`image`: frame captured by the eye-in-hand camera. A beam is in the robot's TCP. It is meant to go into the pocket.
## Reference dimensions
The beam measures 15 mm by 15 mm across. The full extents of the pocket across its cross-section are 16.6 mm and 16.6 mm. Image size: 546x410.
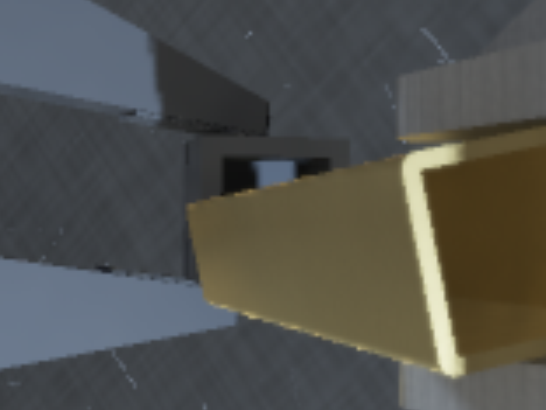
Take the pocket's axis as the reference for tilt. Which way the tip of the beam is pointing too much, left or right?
It points too much to the left.
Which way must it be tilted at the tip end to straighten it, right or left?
right
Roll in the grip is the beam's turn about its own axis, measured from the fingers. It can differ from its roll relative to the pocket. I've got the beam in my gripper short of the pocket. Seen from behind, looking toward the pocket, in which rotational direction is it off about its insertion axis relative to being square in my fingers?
Counter-clockwise
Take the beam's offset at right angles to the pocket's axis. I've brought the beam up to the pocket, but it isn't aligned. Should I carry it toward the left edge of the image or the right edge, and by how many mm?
The right edge, 5.4 mm
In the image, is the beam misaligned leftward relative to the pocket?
Yes
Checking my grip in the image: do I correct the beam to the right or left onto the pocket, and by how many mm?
Right, 5.4 mm
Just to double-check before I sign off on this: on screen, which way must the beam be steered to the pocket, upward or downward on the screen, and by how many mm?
Upward, 4.9 mm
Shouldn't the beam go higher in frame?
Yes
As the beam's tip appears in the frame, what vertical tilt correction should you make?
Tip tilted up
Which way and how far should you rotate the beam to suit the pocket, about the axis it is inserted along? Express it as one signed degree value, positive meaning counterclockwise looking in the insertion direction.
-12°
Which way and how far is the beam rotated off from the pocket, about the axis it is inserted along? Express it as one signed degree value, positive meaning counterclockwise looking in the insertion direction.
+12°
